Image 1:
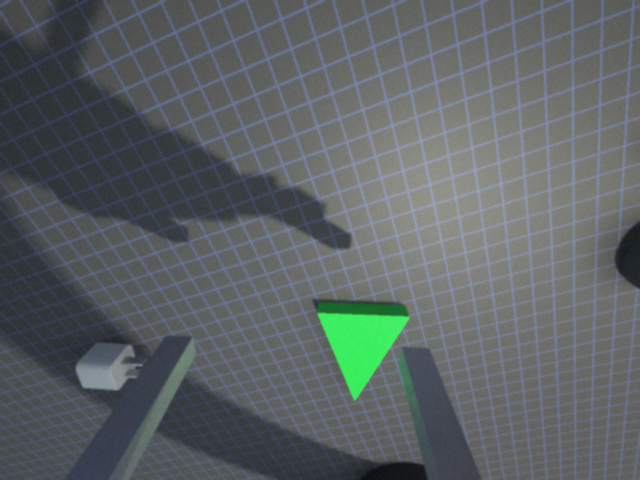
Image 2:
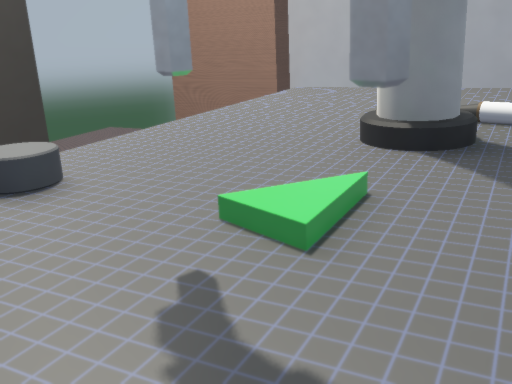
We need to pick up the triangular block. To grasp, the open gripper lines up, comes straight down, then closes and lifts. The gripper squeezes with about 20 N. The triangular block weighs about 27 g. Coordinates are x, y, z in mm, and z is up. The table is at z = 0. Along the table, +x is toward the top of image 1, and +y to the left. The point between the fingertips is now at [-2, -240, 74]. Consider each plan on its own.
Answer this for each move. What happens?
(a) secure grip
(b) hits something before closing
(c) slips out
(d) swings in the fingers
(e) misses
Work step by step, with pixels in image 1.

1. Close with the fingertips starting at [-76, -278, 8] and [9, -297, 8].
Open fingertips: [361, 358] and [402, 255]
Their height above the table: 8 mm
Way in: a finger hits the triangular block at [361, 372].
Answer: b

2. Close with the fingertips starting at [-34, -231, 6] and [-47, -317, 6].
Open fingertips: [295, 308] and [420, 326]
Their height above the table: 6 mm
Way in: clear.
The fingers overlap it by 6 mm from their tips.
Width at the pads: 57 mm
Once gripped, the pads press on it about 5° from head-on.
Weight: about 27 g
Center of mass: [359, 340], 21 mm horizontally from the middle of where it's gripped
The pads can hold that.
Answer: a
